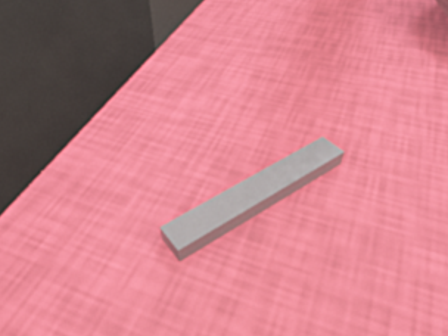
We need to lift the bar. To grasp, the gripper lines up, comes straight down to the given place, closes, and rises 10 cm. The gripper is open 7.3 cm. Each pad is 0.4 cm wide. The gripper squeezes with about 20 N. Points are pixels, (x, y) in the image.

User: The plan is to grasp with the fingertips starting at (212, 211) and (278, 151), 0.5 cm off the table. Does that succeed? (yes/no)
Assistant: no
